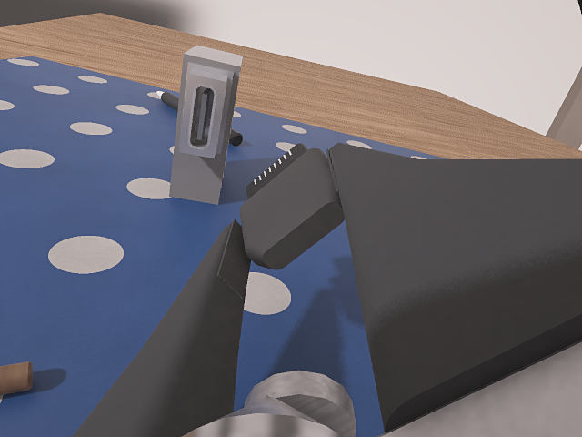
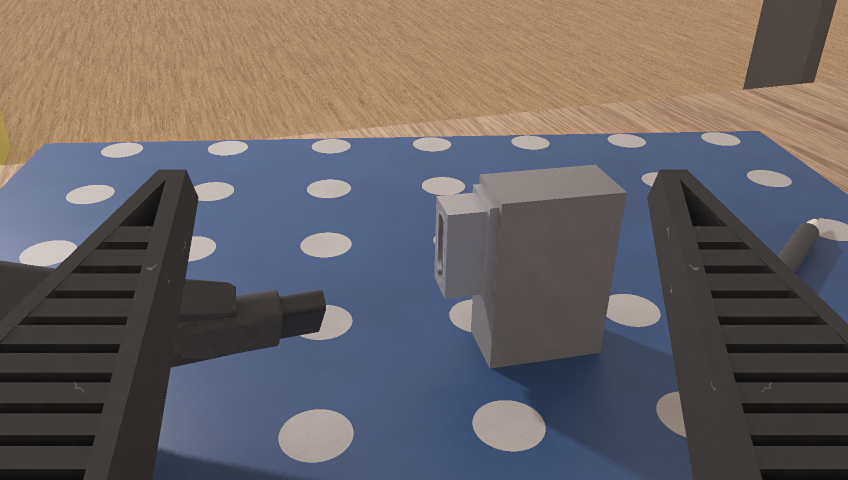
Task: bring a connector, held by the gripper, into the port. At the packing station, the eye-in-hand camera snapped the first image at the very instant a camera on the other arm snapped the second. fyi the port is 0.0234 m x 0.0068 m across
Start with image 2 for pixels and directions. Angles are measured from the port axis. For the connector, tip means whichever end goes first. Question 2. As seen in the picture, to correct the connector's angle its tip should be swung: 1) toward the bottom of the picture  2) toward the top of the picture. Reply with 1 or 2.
1

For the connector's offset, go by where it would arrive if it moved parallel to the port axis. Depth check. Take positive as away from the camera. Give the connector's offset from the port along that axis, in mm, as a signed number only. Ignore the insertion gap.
-23

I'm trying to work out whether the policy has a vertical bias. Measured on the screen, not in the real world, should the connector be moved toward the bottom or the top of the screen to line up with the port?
Top

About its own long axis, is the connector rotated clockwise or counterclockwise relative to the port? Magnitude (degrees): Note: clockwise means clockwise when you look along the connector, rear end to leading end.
38.2 degrees clockwise

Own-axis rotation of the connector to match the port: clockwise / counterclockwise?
counterclockwise

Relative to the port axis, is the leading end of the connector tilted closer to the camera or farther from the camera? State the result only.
farther

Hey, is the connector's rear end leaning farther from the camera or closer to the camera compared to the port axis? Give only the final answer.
closer

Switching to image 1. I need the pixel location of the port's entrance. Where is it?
[201, 118]

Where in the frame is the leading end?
[277, 171]

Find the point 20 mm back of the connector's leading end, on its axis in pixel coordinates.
[289, 200]

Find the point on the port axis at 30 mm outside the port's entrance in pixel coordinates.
[191, 141]

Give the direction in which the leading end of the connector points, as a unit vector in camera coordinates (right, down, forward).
[-0.18, -0.48, 0.86]

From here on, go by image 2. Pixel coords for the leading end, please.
[320, 311]

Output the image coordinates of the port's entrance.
[440, 247]

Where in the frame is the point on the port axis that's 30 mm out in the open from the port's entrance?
[349, 257]

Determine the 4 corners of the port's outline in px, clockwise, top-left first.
[438, 210], [444, 220], [442, 283], [437, 273]

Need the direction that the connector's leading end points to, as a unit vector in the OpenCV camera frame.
[0.94, -0.14, 0.29]

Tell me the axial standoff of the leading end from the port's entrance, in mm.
42

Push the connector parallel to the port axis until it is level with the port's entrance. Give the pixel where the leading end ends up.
[464, 294]

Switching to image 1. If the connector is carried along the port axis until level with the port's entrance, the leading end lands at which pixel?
[272, 133]

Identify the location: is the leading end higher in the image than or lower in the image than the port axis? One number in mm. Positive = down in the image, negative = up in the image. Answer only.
7

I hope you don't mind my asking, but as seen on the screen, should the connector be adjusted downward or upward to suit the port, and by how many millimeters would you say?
Upward, 7 mm

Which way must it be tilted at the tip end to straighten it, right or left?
right

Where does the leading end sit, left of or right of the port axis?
right

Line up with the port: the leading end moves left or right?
left

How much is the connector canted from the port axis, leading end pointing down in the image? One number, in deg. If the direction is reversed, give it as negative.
-1.1

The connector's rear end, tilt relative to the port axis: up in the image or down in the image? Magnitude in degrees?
1.1 degrees down
